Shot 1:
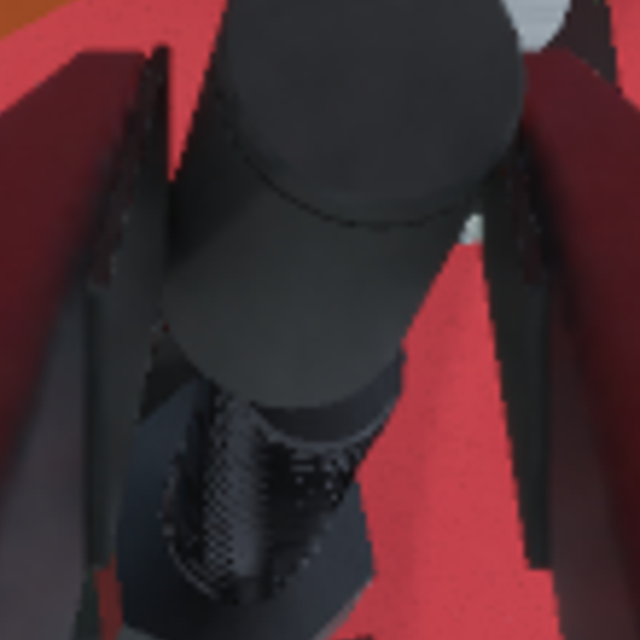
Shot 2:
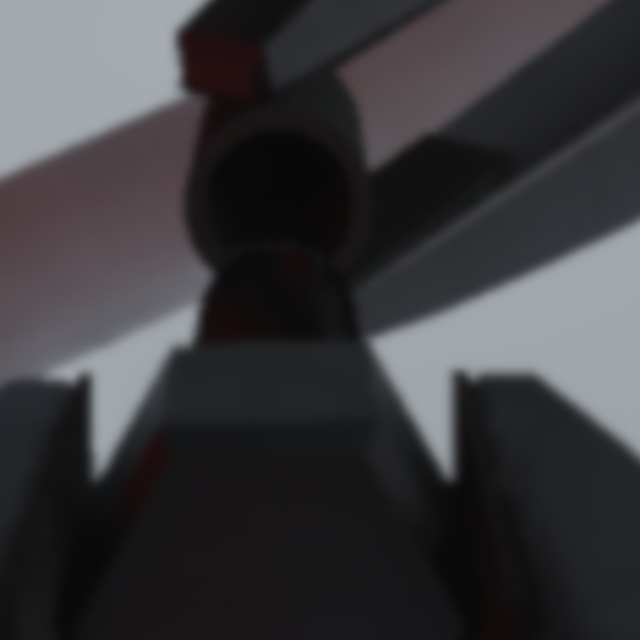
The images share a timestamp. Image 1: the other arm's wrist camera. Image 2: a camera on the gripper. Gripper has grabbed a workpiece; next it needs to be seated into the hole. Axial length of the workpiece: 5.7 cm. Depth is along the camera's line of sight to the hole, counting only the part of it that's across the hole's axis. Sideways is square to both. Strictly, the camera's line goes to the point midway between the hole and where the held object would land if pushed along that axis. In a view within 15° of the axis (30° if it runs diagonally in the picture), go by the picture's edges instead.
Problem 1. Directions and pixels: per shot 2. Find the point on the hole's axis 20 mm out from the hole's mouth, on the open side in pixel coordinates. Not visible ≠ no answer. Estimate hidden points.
(276, 263)

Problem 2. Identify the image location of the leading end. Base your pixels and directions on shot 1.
(316, 348)

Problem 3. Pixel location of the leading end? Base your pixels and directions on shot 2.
(277, 321)

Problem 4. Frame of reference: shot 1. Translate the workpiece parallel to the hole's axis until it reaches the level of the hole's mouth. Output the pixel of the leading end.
(360, 252)

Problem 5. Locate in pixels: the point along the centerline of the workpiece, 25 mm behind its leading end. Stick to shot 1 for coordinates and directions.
(266, 455)

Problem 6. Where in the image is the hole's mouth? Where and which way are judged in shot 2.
(278, 205)

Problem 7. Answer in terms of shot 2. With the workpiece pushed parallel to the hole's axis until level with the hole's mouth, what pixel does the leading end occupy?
(278, 260)

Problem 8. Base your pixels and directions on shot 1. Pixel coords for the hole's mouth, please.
(287, 263)

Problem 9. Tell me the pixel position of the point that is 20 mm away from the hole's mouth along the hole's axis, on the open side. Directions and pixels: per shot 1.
(245, 365)

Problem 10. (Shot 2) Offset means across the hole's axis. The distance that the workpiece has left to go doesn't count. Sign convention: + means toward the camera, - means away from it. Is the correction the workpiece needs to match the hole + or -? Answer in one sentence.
The correction is +.

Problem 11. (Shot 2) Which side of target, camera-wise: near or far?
Far.

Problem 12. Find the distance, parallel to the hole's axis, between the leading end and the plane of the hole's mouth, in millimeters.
18.7 mm
